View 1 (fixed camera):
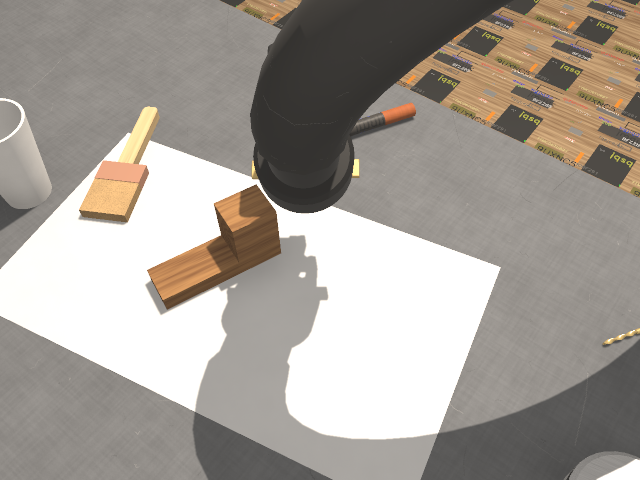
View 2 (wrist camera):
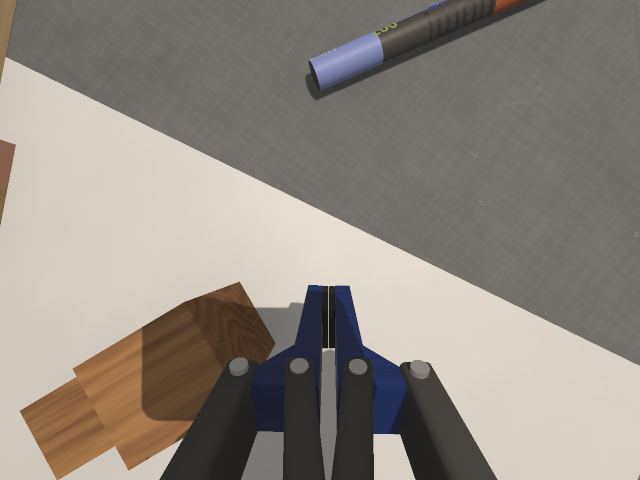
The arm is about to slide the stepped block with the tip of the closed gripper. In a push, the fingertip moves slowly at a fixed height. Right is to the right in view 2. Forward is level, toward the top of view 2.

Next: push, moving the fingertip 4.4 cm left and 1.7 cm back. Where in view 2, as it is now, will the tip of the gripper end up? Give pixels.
(212, 349)

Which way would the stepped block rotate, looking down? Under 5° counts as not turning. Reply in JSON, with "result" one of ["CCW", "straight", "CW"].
{"result": "straight"}

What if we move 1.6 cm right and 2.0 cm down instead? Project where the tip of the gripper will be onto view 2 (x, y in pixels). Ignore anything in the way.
(365, 296)

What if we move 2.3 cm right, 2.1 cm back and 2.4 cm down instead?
(379, 342)

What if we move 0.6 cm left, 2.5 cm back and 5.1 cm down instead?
(318, 334)

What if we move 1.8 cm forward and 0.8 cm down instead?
(328, 257)
